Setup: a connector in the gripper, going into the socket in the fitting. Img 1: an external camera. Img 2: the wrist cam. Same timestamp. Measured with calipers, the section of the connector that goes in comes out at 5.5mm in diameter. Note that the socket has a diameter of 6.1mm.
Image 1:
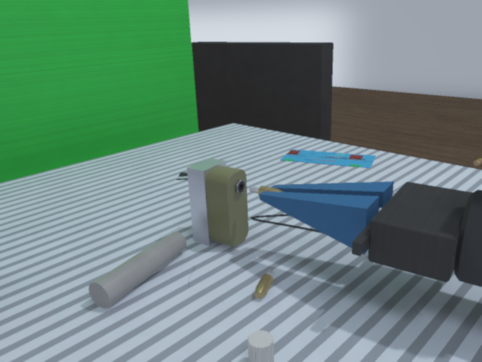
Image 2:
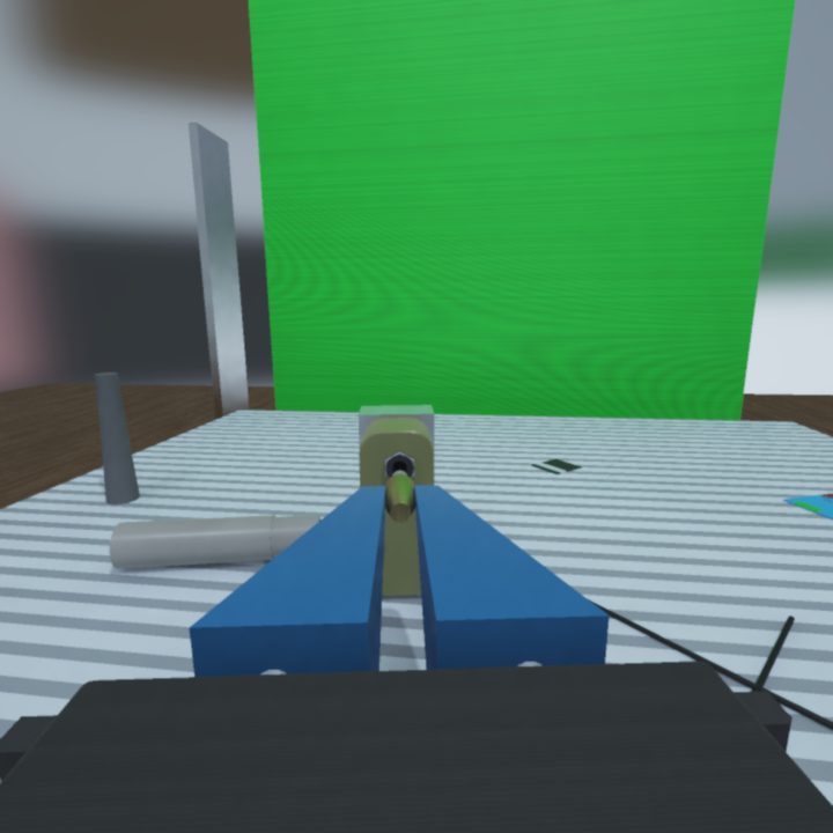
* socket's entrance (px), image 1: [241, 186]
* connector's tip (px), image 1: [250, 188]
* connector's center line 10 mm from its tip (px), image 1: [260, 190]
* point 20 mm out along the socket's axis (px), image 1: [260, 190]
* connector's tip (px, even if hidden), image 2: [399, 476]
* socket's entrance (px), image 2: [399, 468]
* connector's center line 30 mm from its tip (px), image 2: [400, 508]
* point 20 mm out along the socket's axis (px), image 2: [400, 486]
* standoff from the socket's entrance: 10.0 mm
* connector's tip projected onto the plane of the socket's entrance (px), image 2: [399, 468]
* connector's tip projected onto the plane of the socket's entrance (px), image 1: [241, 186]

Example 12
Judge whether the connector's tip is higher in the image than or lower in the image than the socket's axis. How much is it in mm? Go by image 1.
0.0 mm

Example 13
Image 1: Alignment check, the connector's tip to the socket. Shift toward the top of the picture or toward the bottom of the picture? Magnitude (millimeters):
0.0 mm
